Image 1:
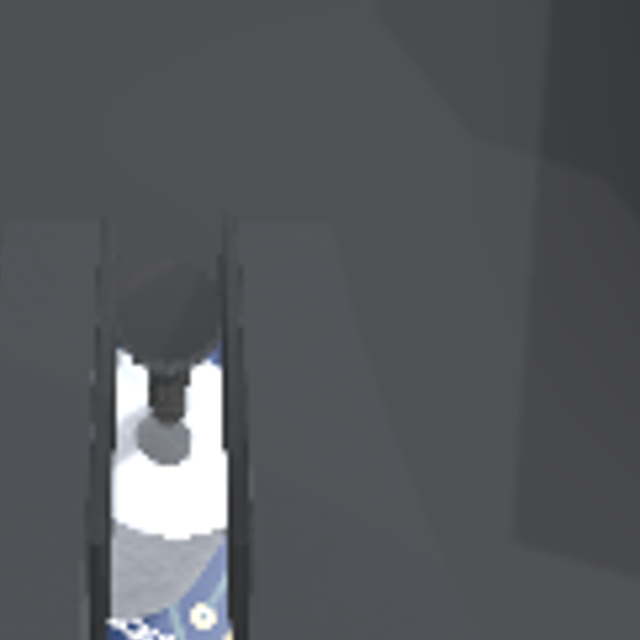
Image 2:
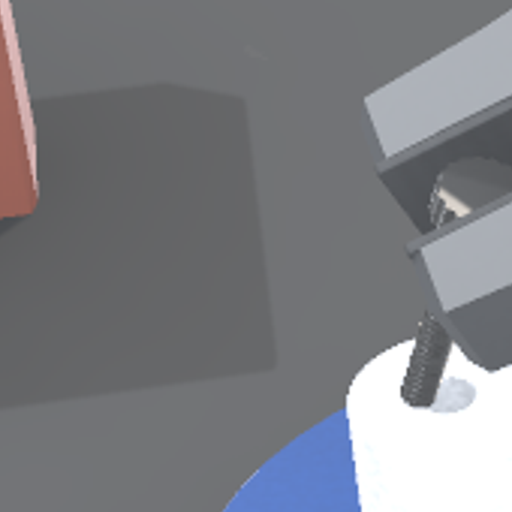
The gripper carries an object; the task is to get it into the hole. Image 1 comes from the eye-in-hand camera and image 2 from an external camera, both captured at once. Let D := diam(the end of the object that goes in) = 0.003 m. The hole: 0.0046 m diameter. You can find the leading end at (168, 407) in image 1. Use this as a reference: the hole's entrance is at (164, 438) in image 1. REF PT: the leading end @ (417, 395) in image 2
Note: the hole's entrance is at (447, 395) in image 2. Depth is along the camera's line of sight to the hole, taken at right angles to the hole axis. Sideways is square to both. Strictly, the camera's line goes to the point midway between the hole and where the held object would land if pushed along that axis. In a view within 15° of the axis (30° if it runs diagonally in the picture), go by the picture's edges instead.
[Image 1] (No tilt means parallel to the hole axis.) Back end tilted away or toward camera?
toward

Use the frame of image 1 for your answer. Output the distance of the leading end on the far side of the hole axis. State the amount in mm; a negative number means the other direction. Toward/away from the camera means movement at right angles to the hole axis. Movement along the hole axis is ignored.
2.2

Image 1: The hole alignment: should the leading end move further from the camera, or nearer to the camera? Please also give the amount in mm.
2.2 mm nearer
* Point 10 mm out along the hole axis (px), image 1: (201, 375)
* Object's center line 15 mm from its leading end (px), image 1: (168, 350)
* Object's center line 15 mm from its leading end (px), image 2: (458, 271)
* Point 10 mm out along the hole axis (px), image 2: (436, 296)
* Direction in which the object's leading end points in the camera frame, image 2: [-0.30, 0.66, 0.69]
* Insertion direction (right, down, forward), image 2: [0.01, 0.80, 0.61]
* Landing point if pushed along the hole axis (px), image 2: (418, 401)
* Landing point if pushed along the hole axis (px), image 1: (166, 410)

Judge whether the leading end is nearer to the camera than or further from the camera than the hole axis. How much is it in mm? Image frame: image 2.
0.3 mm nearer

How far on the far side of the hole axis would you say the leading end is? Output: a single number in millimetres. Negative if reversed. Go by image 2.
-0.3
